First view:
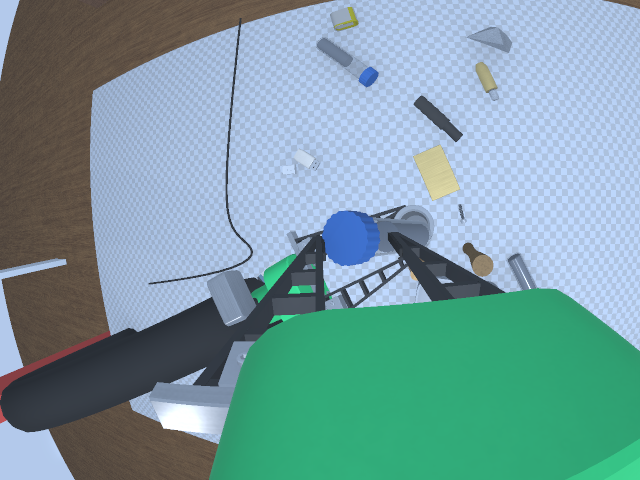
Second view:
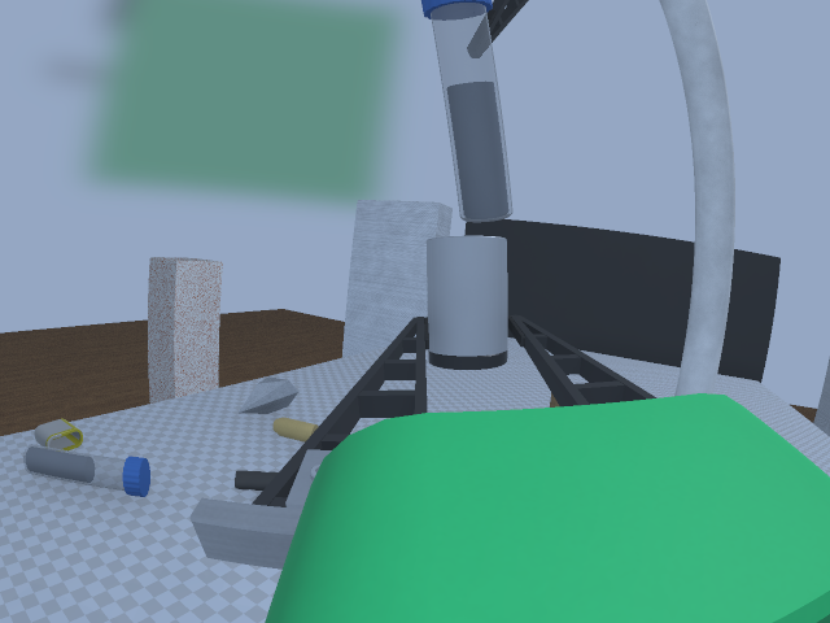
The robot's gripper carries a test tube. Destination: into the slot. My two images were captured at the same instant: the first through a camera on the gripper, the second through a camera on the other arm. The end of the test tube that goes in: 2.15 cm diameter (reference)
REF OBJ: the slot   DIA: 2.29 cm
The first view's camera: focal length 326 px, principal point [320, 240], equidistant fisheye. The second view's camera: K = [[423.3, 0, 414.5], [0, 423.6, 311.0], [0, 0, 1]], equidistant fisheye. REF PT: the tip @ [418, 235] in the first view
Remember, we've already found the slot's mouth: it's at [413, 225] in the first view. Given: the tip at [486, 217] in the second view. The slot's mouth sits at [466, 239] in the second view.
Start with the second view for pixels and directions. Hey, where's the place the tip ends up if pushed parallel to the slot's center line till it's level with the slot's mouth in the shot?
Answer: [487, 239]

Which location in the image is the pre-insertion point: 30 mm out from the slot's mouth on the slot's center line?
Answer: [464, 166]

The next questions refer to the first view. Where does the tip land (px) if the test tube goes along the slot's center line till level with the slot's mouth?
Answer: [418, 235]

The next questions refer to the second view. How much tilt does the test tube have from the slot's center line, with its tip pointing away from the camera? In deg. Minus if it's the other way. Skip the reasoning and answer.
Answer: 19

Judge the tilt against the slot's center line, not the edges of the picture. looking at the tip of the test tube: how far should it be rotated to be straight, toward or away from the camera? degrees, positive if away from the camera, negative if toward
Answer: -19°

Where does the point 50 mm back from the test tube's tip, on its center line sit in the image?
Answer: [471, 93]

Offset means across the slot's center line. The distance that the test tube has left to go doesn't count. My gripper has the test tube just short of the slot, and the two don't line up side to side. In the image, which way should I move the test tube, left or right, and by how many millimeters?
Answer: Left, 8.4 mm

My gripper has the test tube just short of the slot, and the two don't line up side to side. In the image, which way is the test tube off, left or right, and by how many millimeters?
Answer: Right, 8.4 mm

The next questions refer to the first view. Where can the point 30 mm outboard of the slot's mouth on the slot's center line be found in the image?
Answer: [411, 223]

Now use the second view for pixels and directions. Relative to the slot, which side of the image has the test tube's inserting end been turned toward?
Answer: Right

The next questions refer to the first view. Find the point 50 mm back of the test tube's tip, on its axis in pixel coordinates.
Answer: [387, 236]

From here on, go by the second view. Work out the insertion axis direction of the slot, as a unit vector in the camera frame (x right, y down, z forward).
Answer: [0.02, 1.00, 0.08]

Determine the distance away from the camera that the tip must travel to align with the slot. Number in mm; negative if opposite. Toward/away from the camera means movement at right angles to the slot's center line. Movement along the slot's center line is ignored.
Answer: -1.5

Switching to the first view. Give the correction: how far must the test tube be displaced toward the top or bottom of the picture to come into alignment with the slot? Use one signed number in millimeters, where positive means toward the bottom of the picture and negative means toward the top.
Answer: -7.4 mm

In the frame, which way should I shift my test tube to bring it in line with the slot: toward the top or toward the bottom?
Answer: top
